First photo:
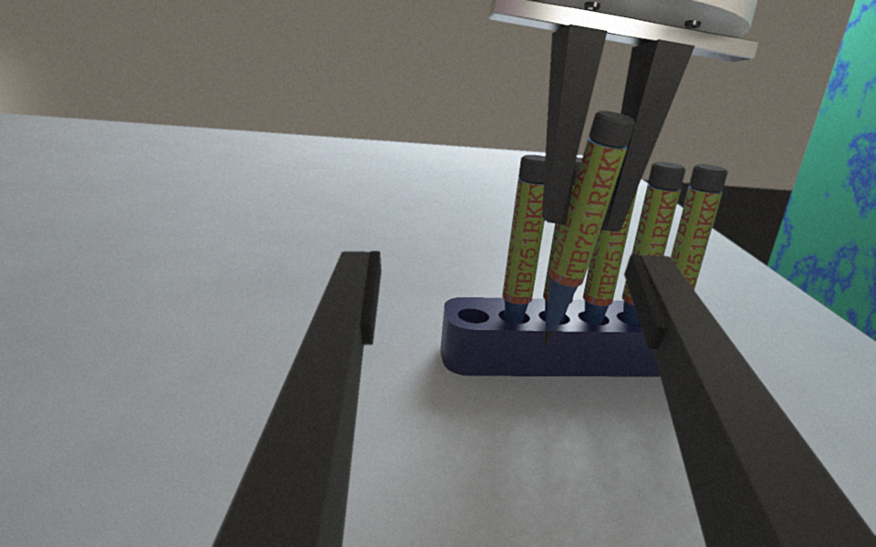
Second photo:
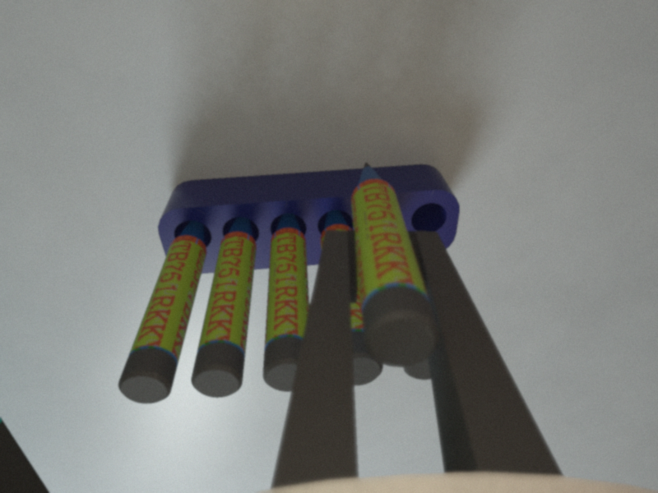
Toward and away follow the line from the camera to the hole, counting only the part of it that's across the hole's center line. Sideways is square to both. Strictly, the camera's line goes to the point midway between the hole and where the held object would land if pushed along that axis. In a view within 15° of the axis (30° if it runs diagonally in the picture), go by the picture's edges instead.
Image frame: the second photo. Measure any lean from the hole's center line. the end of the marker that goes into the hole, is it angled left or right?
right
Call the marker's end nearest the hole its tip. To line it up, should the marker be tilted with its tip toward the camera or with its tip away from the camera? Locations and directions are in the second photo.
Tilt it 6.8° with its tip toward the camera.
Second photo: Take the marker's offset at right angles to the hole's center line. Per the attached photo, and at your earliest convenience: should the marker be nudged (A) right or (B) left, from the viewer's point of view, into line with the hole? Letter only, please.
A
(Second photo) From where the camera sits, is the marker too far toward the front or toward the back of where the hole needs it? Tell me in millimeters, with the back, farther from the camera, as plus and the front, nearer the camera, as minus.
-34.7 mm
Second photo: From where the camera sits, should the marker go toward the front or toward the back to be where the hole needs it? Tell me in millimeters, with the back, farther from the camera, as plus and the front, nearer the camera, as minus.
+34.7 mm
